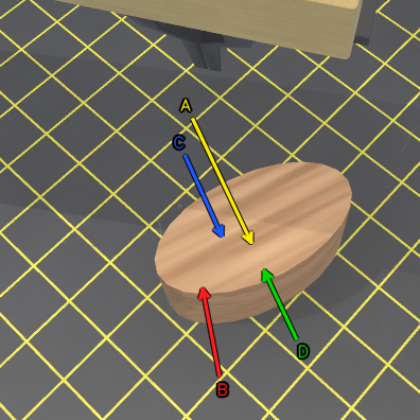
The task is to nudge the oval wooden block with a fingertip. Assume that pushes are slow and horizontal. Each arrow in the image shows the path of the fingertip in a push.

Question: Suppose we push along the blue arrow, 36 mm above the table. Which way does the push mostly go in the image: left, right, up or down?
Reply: down

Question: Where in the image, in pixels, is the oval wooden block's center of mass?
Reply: (255, 244)

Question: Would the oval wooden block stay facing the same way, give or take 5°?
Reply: No
